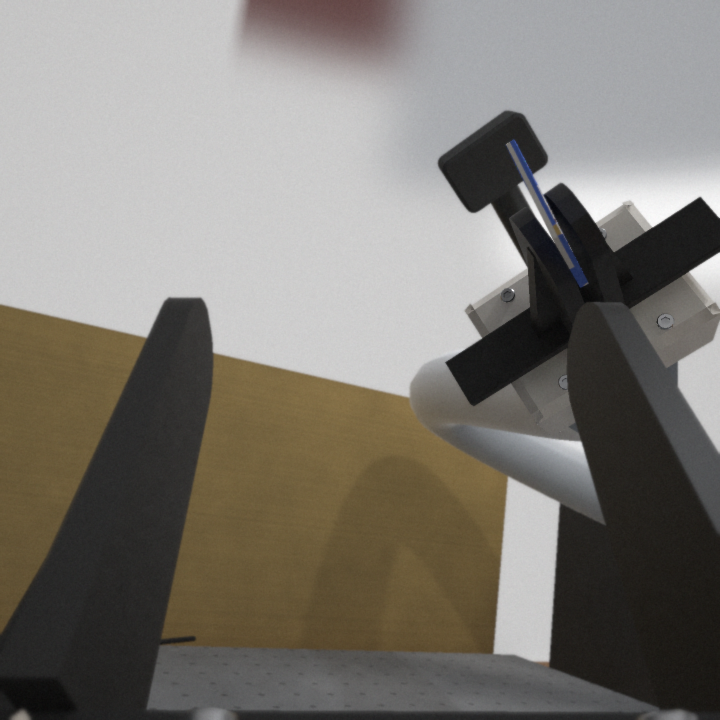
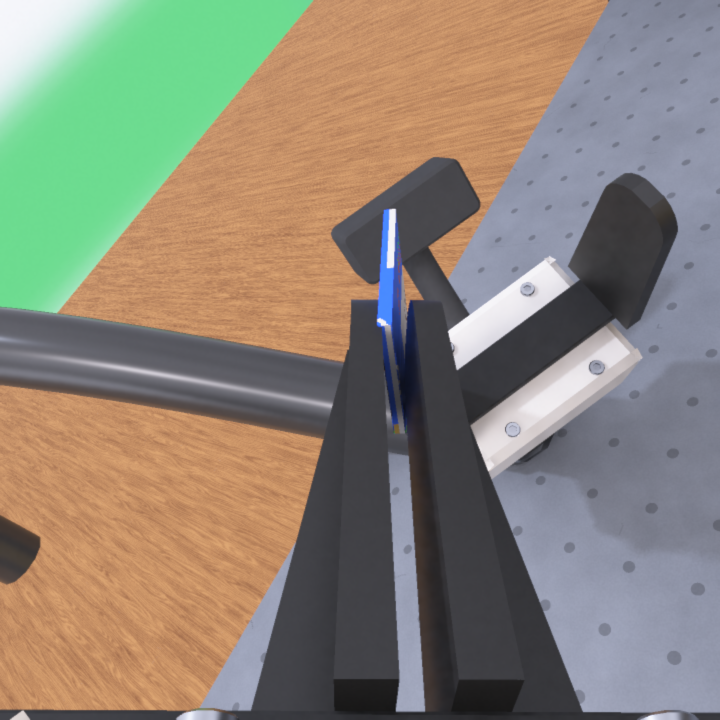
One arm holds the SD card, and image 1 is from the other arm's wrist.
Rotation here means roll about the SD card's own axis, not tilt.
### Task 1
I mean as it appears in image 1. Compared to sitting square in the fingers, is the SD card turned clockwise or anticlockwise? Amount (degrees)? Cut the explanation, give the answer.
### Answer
Clockwise, 8.6 degrees
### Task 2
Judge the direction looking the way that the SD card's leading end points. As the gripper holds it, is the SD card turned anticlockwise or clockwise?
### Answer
Anticlockwise
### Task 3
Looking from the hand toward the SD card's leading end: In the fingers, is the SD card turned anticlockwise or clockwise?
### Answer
Anticlockwise
